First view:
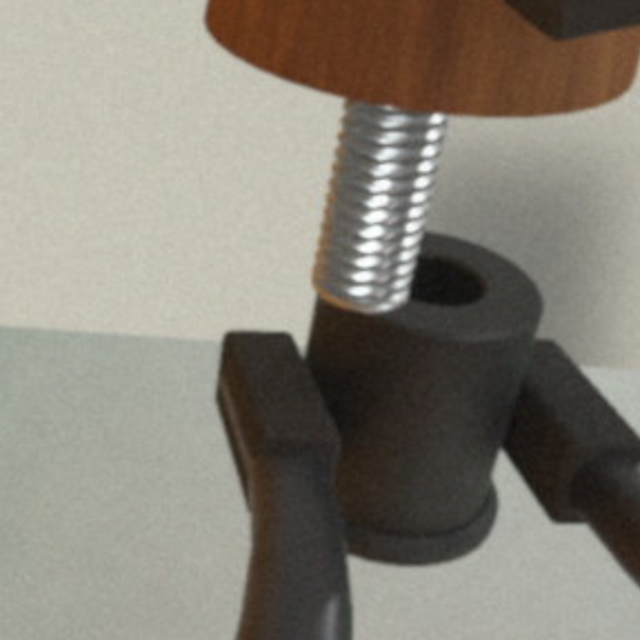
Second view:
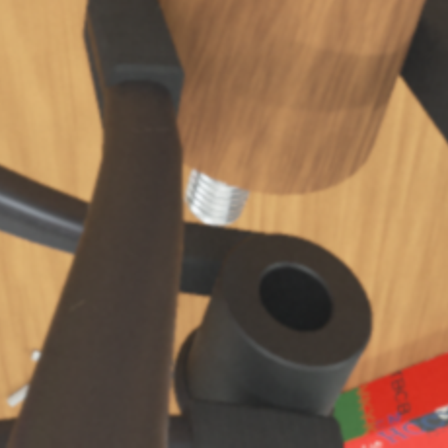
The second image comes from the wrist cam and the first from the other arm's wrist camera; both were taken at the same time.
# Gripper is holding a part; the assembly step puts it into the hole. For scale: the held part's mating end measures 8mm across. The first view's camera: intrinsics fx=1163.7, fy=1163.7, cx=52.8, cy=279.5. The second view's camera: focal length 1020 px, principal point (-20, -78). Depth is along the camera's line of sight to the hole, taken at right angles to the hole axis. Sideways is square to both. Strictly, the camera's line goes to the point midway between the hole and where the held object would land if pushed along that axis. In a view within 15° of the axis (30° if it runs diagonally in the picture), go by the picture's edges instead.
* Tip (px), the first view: (358, 288)
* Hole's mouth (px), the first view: (431, 277)
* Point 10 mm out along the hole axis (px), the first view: (456, 178)
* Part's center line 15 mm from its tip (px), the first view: (394, 116)
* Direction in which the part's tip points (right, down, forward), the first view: [-0.05, 0.86, 0.51]
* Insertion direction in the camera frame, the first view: [-0.05, 0.86, 0.51]
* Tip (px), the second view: (213, 201)
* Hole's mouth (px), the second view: (296, 296)
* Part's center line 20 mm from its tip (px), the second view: (247, 100)
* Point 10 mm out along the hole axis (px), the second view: (317, 250)
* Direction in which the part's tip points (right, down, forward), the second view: [-0.07, 0.79, 0.61]
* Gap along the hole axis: 5 mm
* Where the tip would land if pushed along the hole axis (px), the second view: (206, 222)
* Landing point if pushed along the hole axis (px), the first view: (347, 336)
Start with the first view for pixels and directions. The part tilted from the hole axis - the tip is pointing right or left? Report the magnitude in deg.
0 degrees
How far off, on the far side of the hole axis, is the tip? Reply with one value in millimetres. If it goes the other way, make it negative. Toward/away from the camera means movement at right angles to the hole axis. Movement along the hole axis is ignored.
-13
